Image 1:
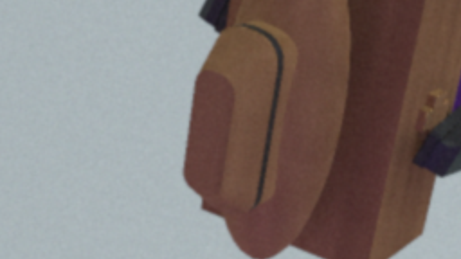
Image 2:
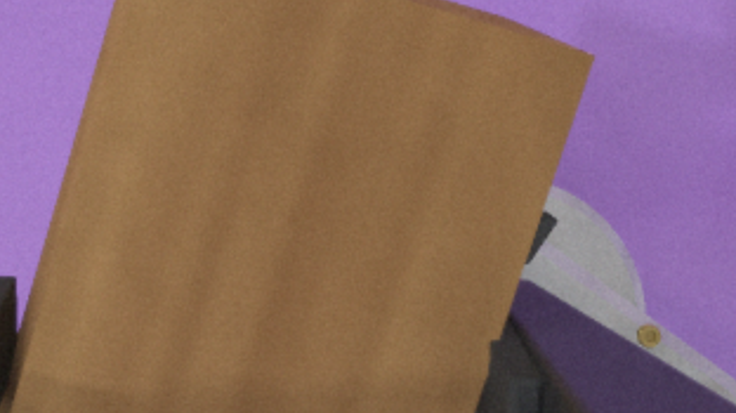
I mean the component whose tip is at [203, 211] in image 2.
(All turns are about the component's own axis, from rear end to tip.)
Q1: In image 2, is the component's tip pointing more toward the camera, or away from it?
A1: Away
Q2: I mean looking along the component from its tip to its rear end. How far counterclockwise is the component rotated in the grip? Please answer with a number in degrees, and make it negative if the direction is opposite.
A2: 17
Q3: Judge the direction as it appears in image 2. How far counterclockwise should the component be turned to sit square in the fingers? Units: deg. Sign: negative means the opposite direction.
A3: 17
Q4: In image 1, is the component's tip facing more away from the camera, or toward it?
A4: Toward
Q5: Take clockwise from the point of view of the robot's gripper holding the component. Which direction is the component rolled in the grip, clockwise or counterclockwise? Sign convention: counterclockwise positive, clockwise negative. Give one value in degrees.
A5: -17
